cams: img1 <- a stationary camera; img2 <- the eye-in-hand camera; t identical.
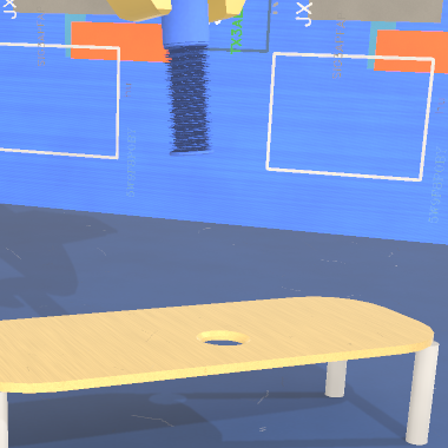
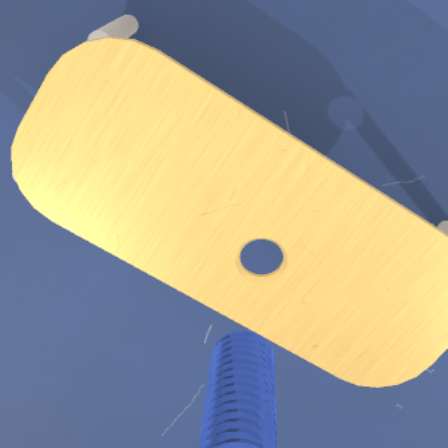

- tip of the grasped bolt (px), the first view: (191, 154)
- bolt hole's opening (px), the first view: (223, 337)
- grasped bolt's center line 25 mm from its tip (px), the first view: (185, 30)
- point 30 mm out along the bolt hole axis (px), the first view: (230, 202)
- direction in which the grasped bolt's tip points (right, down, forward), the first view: [0.06, 0.96, 0.26]
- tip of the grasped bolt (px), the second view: (242, 356)
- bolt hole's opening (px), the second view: (261, 260)
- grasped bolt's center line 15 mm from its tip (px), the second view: (239, 430)
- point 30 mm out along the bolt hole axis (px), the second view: (260, 355)
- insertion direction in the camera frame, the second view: [0.00, -0.33, 0.94]
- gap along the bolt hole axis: 39 mm
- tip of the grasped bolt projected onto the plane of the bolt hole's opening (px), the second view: (249, 228)
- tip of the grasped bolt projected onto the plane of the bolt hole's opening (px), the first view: (184, 333)

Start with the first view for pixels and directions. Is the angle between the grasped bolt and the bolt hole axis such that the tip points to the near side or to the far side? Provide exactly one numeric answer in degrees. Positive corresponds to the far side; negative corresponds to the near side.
-3

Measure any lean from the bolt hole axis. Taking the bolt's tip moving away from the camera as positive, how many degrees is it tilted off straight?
-3°

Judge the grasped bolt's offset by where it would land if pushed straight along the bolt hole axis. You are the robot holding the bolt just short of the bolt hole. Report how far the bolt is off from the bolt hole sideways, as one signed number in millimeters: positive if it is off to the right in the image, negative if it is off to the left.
-9 mm

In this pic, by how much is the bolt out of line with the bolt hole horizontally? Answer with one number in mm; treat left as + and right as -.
+9 mm

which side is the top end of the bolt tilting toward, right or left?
left

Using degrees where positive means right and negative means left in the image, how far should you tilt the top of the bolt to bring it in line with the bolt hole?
5°

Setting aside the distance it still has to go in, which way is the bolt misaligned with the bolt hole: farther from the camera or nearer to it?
Farther

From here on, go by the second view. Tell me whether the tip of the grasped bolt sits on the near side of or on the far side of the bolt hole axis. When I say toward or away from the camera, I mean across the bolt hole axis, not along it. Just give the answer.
near side
